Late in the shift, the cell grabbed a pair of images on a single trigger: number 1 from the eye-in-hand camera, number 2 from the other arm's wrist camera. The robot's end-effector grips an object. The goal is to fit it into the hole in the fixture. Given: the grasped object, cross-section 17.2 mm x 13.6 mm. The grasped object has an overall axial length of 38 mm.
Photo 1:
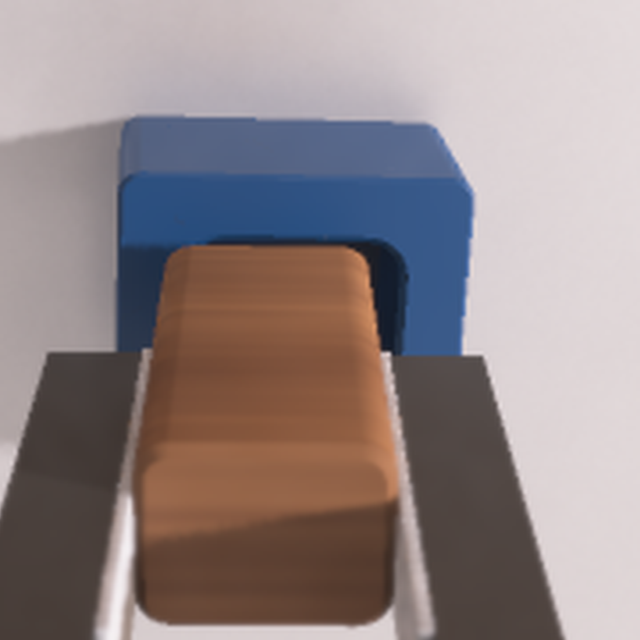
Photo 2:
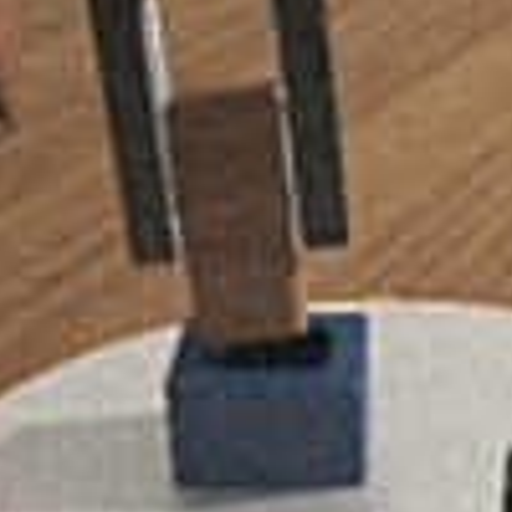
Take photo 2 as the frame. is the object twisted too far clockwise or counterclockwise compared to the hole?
counterclockwise
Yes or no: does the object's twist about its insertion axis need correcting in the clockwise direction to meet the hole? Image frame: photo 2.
Yes
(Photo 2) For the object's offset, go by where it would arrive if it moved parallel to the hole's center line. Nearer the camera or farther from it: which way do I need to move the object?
Nearer the camera.
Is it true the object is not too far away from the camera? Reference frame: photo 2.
No
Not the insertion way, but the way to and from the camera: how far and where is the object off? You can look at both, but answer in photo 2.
2.1 mm too far from the camera
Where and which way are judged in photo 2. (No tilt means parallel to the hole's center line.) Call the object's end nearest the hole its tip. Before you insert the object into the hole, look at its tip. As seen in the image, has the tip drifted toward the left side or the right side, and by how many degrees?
The right side, 4 degrees
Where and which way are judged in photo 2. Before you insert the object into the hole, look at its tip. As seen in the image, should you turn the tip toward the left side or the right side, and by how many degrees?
The left side, 4 degrees
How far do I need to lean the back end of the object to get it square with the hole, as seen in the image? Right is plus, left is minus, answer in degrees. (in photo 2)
4°
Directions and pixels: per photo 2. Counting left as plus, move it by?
-2.3 mm
